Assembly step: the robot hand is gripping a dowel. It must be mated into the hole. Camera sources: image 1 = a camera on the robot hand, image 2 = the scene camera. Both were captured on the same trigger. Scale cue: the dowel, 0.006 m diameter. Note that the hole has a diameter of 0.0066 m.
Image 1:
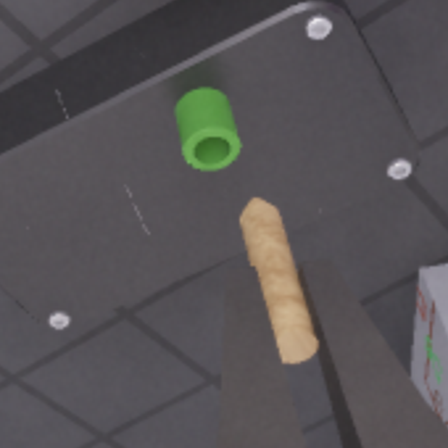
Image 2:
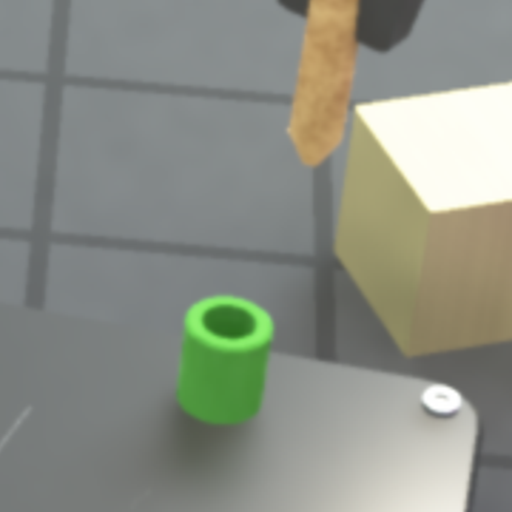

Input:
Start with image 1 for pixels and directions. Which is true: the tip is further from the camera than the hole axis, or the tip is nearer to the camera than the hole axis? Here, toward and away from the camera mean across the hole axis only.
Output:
nearer
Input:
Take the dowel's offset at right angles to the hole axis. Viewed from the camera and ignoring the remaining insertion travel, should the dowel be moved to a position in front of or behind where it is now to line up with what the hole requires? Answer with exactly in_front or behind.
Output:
behind
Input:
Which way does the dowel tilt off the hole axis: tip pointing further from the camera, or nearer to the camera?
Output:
further
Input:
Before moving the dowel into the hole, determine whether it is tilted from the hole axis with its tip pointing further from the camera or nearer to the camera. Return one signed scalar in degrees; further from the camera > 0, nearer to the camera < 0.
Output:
4.7
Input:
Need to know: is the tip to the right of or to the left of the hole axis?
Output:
right
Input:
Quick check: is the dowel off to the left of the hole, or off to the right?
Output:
It's off to the right.
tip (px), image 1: (255,203)
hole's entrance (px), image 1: (212,150)
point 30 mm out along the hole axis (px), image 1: (243,282)
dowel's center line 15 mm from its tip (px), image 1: (274,271)
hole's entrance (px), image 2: (229,321)
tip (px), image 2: (311,160)
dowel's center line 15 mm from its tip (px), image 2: (330,47)
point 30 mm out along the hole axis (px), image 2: (256,112)
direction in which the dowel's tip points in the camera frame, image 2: [-0.07, 0.85, 0.52]
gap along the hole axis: 21 mm
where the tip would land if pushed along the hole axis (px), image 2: (290,305)
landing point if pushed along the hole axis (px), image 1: (232,116)
